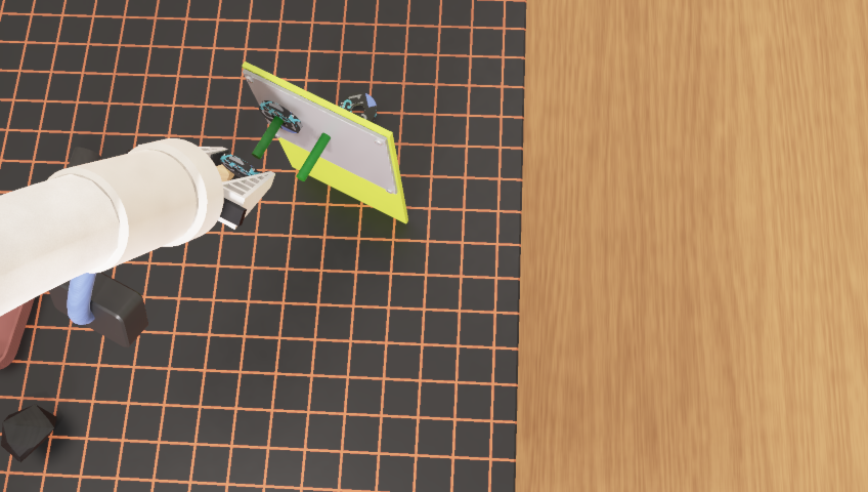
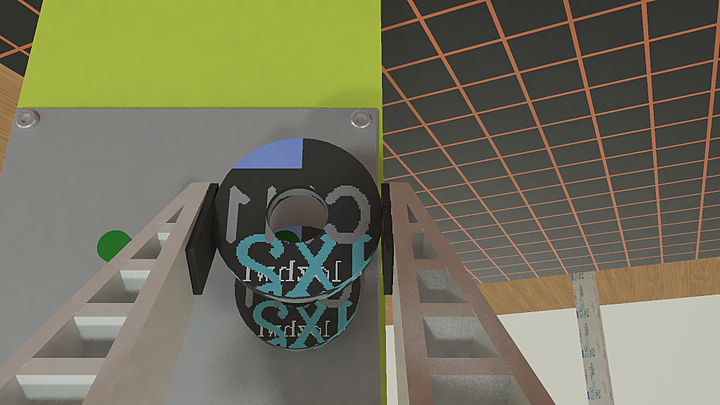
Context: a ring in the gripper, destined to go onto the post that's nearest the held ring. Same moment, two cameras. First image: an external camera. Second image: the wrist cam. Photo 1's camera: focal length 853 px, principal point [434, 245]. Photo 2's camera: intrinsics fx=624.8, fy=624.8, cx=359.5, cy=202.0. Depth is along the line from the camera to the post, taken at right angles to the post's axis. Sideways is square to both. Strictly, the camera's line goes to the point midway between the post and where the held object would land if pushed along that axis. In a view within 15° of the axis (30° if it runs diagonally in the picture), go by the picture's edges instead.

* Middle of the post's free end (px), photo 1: [255, 156]
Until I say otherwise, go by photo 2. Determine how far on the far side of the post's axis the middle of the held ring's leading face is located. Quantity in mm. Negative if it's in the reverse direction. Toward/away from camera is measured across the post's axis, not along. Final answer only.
0
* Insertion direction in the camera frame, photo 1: [0.47, -0.85, 0.24]
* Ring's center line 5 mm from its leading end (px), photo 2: [297, 214]
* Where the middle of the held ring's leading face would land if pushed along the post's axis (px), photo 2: [303, 239]
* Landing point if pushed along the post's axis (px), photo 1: [251, 154]
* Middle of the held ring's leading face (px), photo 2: [299, 222]
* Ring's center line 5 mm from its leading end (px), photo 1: [240, 171]
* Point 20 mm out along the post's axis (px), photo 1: [242, 177]
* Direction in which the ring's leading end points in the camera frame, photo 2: [0.00, 0.38, 0.93]
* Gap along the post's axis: 11 mm
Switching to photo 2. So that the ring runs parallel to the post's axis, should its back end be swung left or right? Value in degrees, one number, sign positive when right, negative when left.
-0.1
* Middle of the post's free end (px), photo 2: [284, 245]
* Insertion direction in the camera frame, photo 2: [0.00, 0.39, 0.92]
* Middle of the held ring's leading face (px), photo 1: [243, 166]
